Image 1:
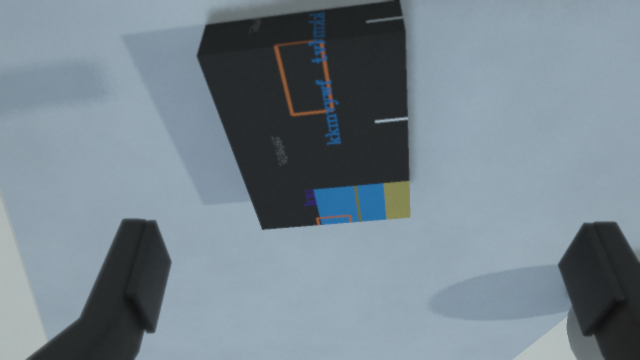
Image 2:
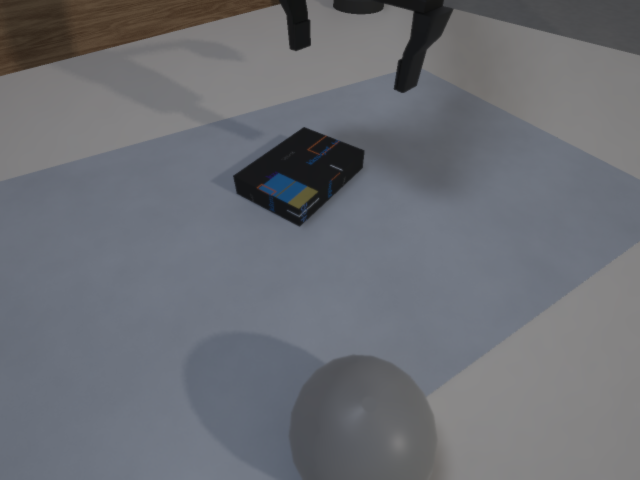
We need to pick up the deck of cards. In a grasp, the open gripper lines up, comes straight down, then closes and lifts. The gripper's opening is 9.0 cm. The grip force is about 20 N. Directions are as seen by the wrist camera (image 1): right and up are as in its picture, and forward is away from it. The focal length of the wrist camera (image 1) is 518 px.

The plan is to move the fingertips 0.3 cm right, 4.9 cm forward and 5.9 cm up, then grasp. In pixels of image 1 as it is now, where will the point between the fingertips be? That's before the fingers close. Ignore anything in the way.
[361, 37]

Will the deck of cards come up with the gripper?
No

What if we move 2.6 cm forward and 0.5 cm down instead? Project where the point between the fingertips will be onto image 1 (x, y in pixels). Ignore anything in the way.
[358, 247]

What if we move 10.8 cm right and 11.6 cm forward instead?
[585, 211]

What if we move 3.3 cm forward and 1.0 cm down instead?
[356, 265]

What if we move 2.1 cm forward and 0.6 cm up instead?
[359, 210]

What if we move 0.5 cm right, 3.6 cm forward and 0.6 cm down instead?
[373, 248]

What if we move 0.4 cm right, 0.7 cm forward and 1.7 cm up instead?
[382, 167]

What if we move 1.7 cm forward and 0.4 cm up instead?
[360, 220]
